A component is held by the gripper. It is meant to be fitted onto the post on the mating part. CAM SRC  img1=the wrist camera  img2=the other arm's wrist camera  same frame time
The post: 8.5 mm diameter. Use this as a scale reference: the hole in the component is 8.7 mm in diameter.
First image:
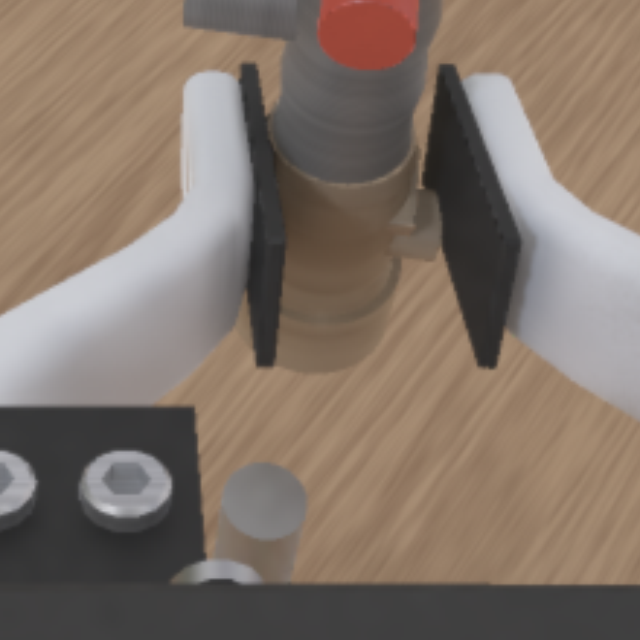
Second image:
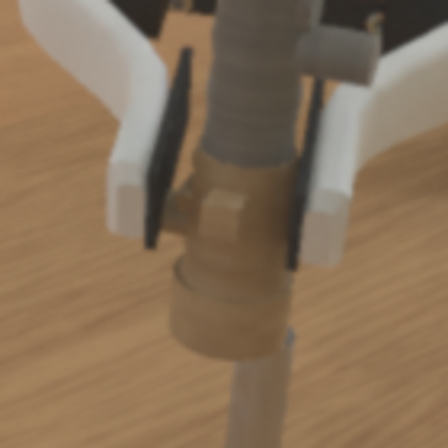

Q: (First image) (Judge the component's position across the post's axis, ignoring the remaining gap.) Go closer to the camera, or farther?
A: Closer.
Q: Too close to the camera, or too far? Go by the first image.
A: Too far.
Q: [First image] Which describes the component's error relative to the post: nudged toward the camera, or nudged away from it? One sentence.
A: It's nudged away from the camera.
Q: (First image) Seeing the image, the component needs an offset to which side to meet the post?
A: The left
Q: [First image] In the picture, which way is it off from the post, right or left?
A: right
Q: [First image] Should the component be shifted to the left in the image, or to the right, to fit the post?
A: It should be shifted to the left.
